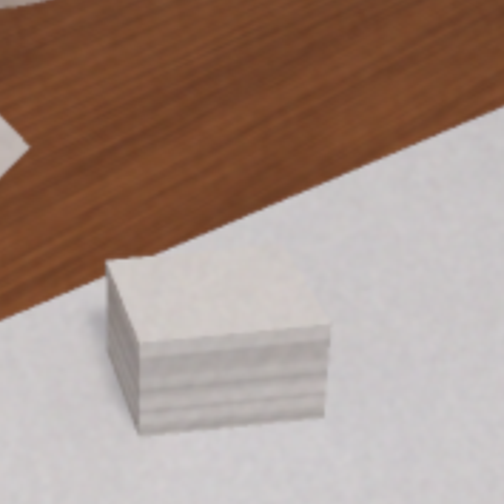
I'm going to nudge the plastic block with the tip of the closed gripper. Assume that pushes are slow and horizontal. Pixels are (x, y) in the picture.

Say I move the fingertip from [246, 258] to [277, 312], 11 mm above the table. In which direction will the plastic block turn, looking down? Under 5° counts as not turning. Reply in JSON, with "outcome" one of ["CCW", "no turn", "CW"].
{"outcome": "CW"}
